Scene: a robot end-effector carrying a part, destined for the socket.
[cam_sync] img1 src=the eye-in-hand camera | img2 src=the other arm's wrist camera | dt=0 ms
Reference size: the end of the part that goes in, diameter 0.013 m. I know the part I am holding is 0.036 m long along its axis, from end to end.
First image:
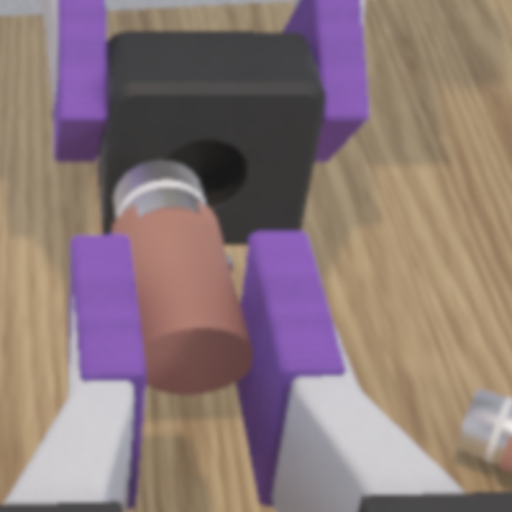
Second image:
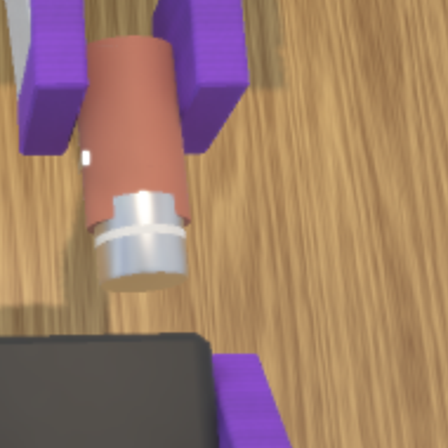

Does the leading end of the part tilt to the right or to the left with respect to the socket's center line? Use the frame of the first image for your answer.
left

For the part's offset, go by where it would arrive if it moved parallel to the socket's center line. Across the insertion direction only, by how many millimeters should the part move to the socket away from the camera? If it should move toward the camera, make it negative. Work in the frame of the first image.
+6.2 mm

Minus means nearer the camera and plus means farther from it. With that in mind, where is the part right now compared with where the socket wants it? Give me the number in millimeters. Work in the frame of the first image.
-6.2 mm

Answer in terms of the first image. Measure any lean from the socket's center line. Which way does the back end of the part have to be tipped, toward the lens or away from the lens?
Away from the lens

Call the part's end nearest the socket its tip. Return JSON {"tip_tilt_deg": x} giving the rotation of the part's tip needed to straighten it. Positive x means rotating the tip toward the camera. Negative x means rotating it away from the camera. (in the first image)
{"tip_tilt_deg": 2}

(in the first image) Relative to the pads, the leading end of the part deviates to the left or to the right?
left
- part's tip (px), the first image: (156, 194)
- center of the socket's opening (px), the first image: (204, 176)
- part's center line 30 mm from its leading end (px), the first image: (187, 331)
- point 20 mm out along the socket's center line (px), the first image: (221, 260)
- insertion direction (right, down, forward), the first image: [-0.03, -0.64, 0.77]
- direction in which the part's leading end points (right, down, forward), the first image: [-0.07, -0.61, 0.79]
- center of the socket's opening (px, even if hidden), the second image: (83, 358)
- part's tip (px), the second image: (144, 282)
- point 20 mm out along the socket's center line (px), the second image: (76, 228)
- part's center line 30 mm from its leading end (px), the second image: (125, 88)
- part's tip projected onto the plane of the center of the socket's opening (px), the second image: (148, 350)
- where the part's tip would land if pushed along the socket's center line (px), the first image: (150, 153)

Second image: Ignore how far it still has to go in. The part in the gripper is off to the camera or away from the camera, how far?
To the camera, 2.9 mm.

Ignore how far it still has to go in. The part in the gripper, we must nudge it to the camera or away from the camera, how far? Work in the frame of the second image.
Away from the camera, 2.9 mm.
